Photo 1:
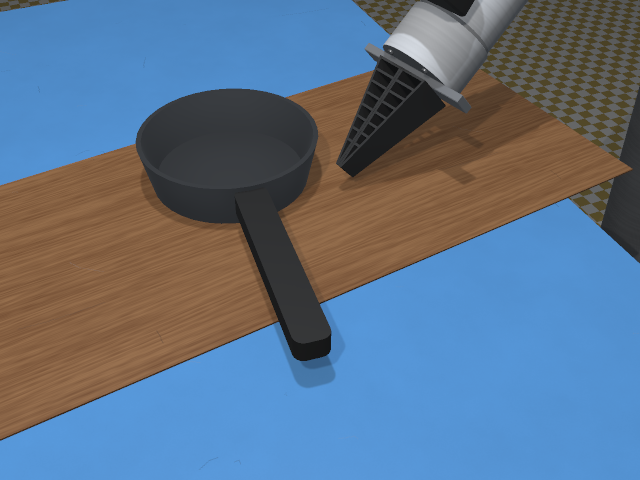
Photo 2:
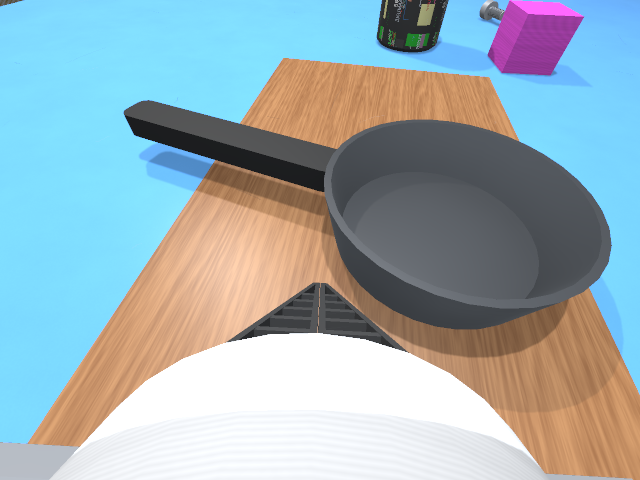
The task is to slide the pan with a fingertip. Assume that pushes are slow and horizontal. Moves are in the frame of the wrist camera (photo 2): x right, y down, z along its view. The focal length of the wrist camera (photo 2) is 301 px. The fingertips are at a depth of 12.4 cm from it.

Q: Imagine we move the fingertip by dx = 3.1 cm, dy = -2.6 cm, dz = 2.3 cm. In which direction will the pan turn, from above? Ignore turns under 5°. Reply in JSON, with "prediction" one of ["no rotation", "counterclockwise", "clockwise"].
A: {"prediction": "no rotation"}
